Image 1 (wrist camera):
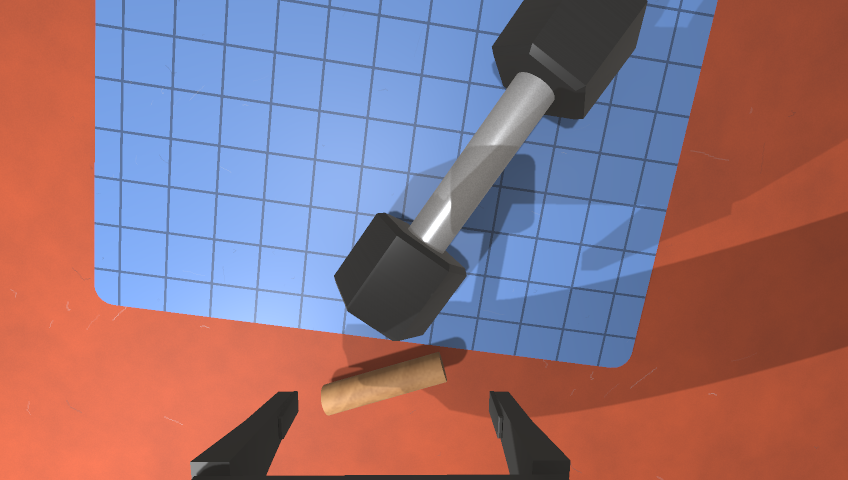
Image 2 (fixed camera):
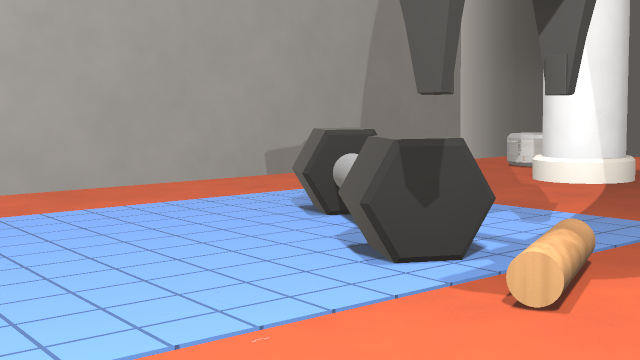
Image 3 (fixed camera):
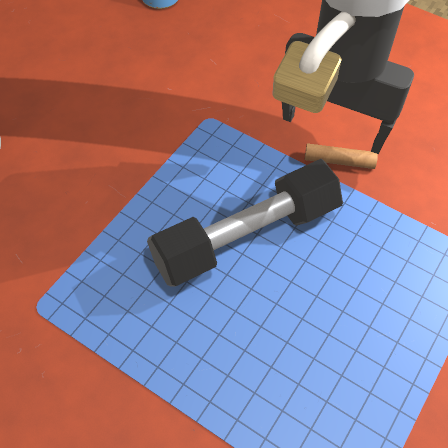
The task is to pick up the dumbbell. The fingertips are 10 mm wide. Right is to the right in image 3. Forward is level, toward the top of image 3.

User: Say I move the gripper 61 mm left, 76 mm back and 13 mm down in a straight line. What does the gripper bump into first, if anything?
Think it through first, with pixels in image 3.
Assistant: Path of the gripper's tip: (331, 133) to (274, 200)
Height above the table: 72 mm to 59 mm
Nothing is in the way.
Answer: Nothing
